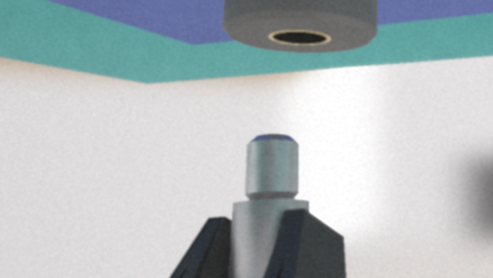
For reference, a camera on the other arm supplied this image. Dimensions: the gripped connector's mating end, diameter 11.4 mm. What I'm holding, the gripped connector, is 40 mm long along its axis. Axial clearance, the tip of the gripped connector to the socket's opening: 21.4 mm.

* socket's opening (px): (300, 37)
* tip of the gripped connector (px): (273, 137)
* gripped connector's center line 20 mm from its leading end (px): (271, 232)
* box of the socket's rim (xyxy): [272, 31, 327, 44]
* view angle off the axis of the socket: 76°
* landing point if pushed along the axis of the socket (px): (277, 43)
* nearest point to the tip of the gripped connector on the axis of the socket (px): (296, 135)

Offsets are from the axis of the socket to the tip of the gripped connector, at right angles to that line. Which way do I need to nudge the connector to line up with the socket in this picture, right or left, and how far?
Right, 5 mm

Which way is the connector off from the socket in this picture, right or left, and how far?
Left, 5 mm

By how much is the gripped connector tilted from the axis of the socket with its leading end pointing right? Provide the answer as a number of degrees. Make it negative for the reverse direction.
-1

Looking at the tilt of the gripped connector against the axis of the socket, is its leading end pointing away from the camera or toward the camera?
away

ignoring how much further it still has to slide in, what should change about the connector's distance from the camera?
make it closer

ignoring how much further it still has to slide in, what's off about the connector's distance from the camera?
it's too far
